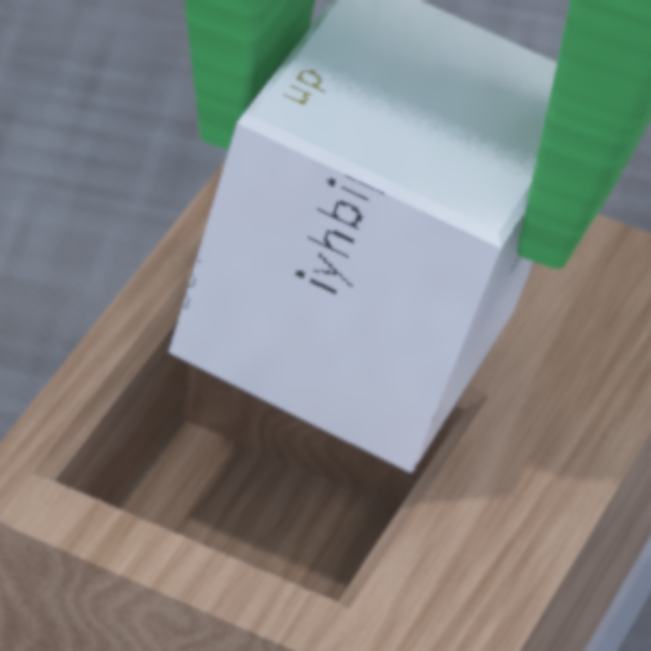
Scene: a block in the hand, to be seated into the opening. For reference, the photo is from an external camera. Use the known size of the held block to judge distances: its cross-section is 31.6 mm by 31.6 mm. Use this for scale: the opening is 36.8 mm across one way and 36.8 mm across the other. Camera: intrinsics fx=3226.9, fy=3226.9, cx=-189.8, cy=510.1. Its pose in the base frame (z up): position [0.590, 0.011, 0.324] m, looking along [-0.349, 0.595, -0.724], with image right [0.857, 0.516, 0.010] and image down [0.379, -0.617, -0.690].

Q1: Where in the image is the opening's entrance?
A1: (263, 433)
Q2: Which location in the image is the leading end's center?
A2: (341, 337)
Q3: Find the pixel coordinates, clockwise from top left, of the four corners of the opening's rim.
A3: (193, 289), (467, 397), (340, 590), (55, 469)
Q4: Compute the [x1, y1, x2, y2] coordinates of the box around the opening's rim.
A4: [55, 289, 467, 590]
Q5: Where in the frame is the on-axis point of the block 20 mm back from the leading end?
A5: (383, 219)
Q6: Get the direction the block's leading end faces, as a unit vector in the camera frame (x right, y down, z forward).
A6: [-0.12, 0.64, 0.76]
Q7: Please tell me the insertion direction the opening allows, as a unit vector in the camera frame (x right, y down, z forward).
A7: [-0.01, 0.69, 0.72]
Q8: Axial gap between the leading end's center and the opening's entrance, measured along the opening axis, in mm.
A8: 6.9 mm
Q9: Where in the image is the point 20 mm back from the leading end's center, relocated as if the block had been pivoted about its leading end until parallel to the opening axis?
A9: (364, 211)
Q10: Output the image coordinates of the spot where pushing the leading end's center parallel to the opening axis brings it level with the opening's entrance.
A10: (334, 378)
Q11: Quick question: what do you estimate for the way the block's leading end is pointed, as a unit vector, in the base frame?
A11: [-0.12, 0.00, -0.99]
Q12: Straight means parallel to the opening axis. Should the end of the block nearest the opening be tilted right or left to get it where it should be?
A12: right
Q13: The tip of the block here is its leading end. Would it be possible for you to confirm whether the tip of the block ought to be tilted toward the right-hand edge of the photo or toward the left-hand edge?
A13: It ought to be tilted toward the right-hand edge.
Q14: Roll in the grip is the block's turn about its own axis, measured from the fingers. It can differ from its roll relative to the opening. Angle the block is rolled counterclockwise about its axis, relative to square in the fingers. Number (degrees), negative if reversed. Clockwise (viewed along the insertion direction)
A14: 0
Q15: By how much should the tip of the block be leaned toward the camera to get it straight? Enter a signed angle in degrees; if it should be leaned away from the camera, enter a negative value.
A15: 2°
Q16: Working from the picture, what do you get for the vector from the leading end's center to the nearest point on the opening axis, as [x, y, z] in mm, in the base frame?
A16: [-3.3, -12.9, 0.0]
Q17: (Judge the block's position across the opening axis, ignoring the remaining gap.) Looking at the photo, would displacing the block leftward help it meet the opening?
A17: Yes
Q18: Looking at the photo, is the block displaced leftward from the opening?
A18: No
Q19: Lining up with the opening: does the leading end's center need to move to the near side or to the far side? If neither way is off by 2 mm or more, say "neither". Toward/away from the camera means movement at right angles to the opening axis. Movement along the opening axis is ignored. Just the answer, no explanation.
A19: near side
